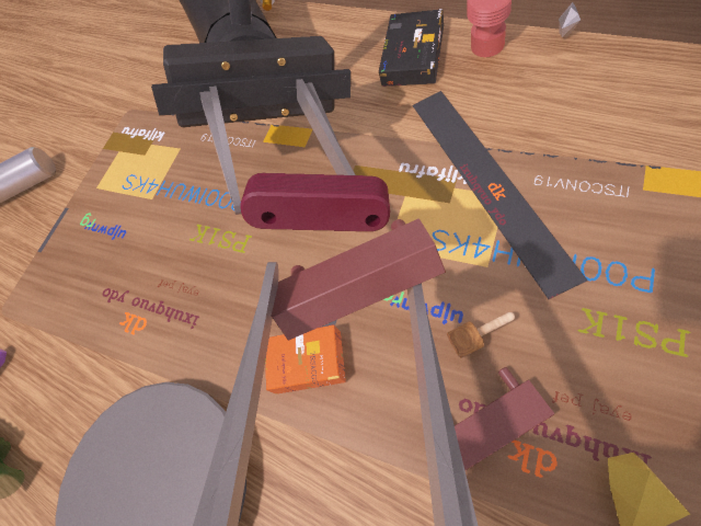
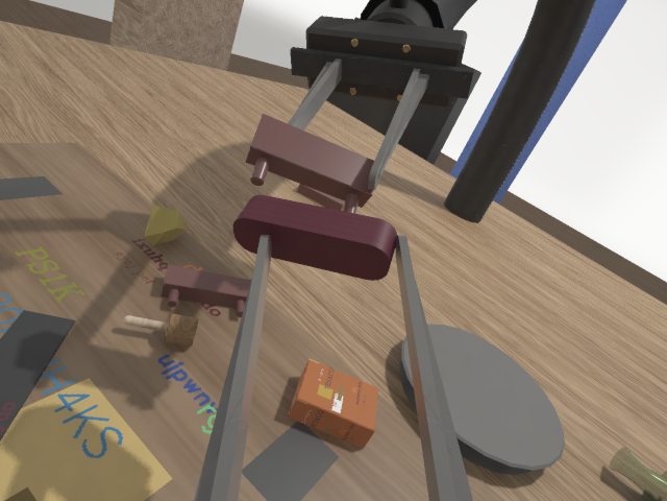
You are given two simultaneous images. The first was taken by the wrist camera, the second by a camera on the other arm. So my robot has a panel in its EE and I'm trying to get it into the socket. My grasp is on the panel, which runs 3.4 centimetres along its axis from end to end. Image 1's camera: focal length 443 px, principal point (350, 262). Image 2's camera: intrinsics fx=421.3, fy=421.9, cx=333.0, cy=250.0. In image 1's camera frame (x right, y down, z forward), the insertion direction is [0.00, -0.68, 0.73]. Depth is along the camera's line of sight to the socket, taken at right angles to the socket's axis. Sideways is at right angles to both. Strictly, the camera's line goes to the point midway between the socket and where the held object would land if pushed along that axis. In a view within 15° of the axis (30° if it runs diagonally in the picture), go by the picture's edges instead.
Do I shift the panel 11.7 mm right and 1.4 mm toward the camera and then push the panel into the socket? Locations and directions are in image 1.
Not yet. That move goes the wrong way. Swing the panel's rear end 6.2° left and 13.6° away from the camera, pivoting on its leading end. Turn it 24.8° clockwise, as seen from its rear end. Shift the panel 11.7 mm left and 1.4 mm toward the camera. Then guide it straight in.
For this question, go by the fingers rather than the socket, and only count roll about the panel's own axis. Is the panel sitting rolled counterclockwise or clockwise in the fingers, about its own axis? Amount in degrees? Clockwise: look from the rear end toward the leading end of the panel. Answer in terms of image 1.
Counterclockwise, 25.6°
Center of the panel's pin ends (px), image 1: (347, 248)
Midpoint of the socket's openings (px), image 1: (320, 219)
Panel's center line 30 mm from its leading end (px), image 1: (357, 288)
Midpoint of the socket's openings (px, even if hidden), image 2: (316, 226)
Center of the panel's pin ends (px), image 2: (303, 200)
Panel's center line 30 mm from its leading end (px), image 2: (316, 152)
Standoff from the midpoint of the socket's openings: 16.7 mm
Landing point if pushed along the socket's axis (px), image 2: (290, 224)
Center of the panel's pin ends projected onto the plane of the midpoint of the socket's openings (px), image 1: (347, 223)
